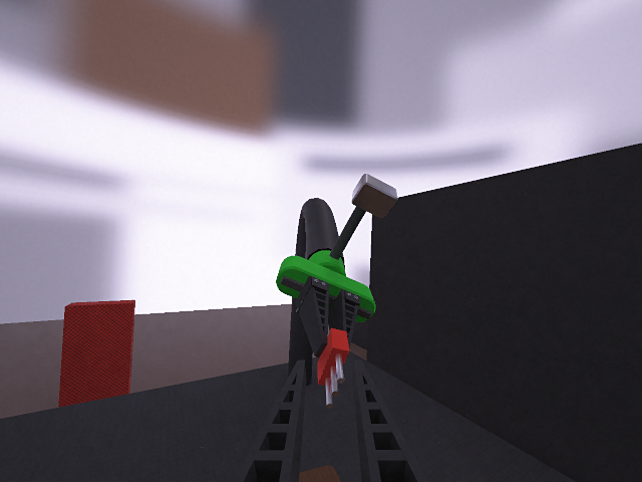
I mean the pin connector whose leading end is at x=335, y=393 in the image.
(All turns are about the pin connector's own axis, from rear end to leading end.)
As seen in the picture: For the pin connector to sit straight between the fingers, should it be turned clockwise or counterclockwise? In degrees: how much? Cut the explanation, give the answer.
9° clockwise

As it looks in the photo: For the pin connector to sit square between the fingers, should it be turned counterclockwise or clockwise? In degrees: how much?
9° clockwise

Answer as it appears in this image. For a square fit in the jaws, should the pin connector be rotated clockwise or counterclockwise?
Clockwise

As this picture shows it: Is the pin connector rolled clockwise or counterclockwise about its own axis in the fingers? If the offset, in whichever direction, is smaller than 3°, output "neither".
Counterclockwise
